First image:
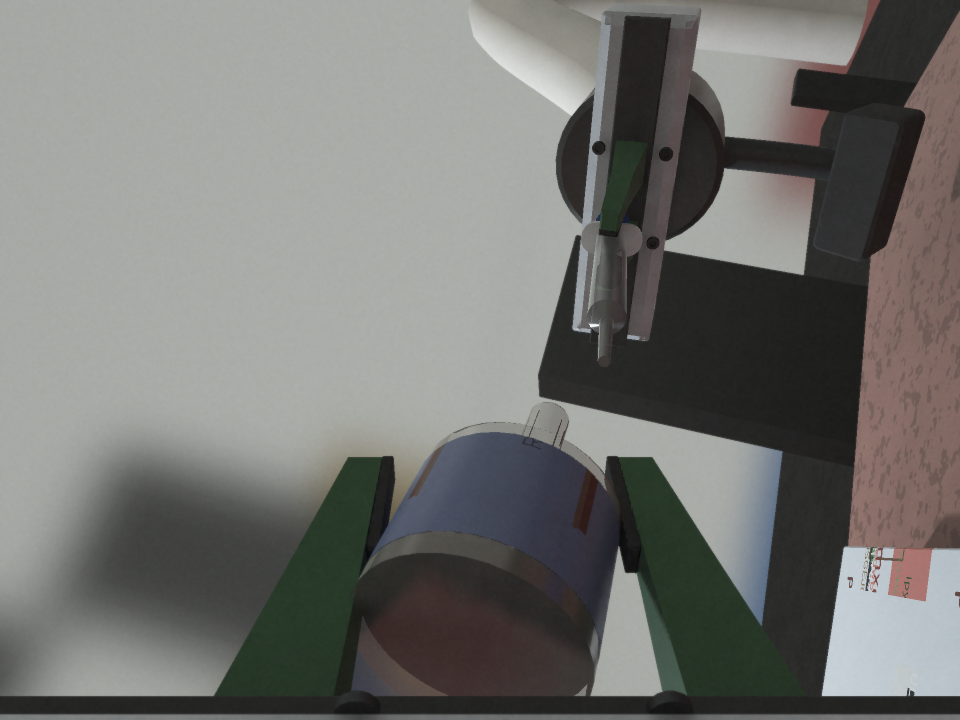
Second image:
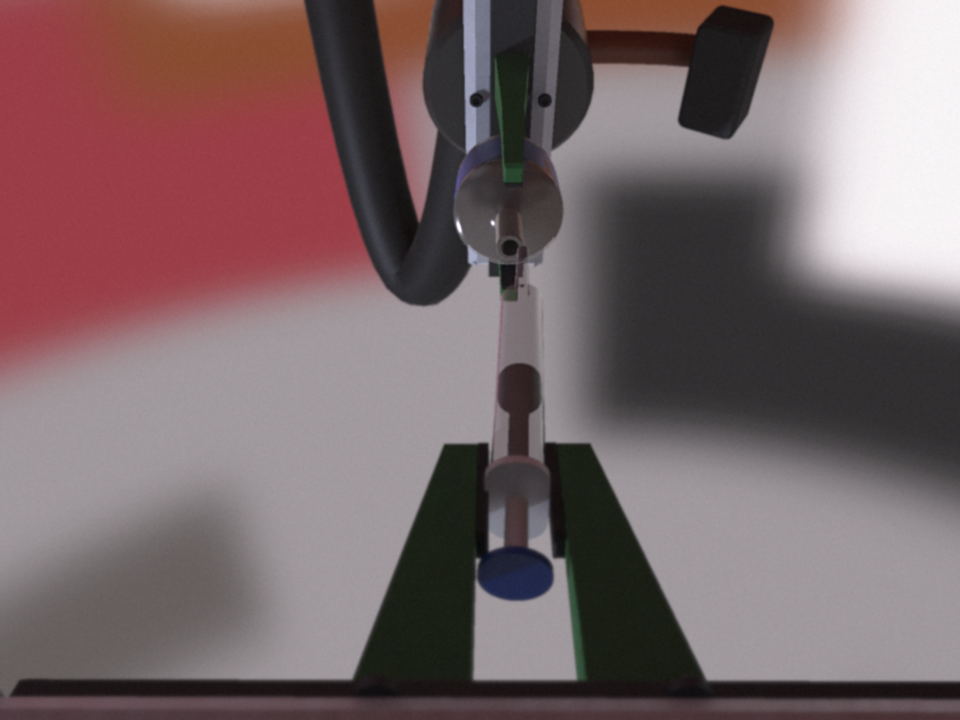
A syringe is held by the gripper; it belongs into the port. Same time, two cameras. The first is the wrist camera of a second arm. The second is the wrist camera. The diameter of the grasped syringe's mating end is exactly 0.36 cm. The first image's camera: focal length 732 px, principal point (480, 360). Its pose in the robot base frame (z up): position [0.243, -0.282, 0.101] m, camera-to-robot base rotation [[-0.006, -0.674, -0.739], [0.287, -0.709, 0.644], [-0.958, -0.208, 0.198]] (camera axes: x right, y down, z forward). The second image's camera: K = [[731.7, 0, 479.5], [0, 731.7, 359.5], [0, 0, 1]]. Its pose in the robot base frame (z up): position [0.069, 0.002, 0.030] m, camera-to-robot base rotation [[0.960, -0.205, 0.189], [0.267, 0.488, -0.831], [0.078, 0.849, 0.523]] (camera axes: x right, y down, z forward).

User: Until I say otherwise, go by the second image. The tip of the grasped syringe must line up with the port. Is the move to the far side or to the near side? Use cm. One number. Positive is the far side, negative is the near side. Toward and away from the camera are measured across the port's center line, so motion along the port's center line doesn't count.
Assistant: 0.78
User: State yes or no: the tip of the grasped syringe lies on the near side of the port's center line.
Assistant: Yes
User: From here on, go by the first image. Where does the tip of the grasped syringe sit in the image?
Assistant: (604, 361)
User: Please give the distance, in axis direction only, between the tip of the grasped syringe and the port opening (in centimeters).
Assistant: 2.09 cm
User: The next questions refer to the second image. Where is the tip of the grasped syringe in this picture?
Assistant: (522, 250)
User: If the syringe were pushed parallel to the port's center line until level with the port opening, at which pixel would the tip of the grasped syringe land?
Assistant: (520, 221)
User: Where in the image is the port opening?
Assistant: (510, 247)
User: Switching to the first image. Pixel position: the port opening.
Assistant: (549, 417)
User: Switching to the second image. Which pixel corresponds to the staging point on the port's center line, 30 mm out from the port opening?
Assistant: (512, 293)
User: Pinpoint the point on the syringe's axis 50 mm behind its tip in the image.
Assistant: (520, 368)
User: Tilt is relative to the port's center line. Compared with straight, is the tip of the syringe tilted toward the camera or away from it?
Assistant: The tip is tilted 6° toward the camera.
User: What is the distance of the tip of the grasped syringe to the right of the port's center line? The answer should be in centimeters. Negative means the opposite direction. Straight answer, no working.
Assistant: 0.35
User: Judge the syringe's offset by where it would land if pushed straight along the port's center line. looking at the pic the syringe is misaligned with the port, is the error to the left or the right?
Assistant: to the right
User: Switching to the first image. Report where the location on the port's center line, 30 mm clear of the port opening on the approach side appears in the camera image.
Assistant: (574, 348)
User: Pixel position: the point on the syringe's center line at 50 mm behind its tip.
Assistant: (609, 279)
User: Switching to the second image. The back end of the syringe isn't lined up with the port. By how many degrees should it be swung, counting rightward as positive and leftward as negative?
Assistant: +3°
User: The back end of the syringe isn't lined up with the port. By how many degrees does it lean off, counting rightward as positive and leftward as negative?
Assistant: -3°
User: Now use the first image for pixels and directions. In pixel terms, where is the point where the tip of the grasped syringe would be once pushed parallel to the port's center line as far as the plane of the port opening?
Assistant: (589, 412)
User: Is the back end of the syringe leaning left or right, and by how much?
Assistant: Left, 5°
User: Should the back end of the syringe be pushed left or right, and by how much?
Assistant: Right, 5°
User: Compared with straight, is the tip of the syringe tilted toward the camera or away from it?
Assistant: The tip is tilted 4° toward the camera.
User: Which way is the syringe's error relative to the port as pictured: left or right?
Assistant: Right
